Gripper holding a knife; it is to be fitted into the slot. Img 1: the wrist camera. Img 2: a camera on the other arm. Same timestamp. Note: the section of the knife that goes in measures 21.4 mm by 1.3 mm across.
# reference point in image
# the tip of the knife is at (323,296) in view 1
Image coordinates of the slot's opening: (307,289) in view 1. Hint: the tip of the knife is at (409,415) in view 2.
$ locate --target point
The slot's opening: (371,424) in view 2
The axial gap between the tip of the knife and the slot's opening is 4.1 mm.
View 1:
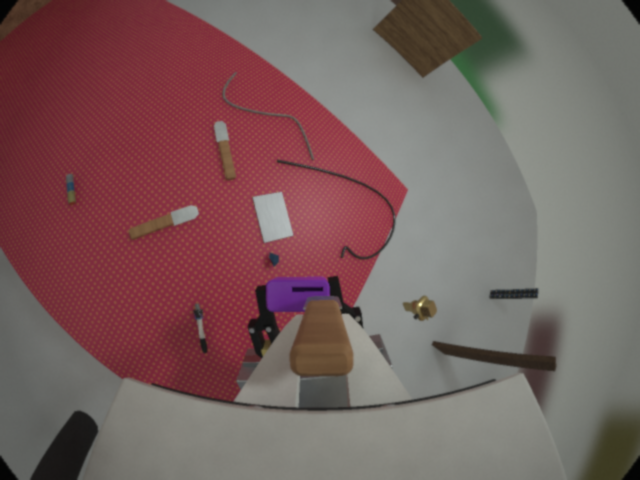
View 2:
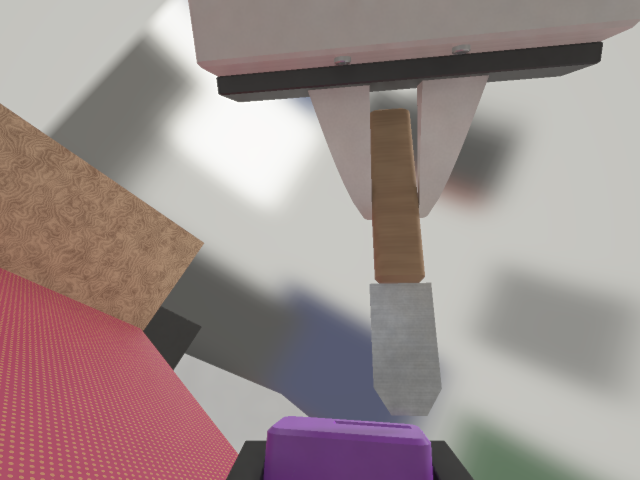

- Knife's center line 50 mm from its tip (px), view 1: (322,311)
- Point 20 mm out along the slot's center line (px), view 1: (306,293)
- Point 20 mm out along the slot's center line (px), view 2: (371,360)
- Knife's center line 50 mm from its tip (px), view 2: (398,262)
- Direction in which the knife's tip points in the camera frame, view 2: [-0.01, 0.95, -0.32]
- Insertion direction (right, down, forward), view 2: [-0.04, 0.95, -0.32]
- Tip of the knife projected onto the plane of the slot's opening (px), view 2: (409,430)
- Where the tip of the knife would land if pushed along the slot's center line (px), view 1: (322,295)
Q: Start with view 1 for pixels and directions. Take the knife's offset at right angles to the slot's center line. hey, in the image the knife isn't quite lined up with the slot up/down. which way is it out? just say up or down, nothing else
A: down
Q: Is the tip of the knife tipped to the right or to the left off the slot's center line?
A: Right
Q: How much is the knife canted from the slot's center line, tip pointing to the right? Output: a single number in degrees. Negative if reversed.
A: 2
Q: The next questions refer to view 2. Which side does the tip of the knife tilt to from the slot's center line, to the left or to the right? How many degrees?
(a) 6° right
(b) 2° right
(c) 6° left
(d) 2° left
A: b
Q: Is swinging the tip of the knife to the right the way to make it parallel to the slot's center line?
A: No
